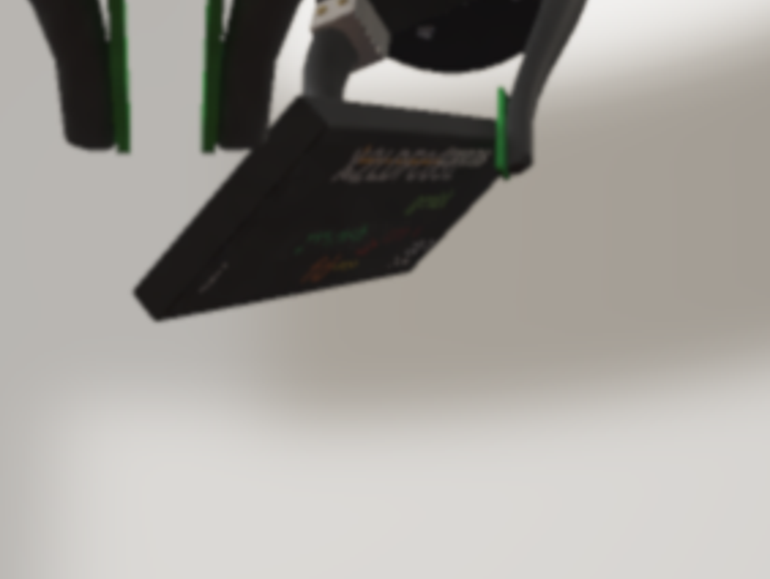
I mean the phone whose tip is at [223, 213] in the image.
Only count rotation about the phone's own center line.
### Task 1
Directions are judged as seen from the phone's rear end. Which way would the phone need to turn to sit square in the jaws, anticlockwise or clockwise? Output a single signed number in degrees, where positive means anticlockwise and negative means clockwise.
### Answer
26

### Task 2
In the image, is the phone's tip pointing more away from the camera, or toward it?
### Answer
Toward

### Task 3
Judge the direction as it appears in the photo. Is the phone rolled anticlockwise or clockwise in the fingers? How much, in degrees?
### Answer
26° anticlockwise

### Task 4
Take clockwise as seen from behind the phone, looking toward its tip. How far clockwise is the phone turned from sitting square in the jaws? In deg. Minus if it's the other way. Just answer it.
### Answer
26

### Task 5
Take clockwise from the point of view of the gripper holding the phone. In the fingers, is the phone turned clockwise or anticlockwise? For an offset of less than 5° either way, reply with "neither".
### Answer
Clockwise
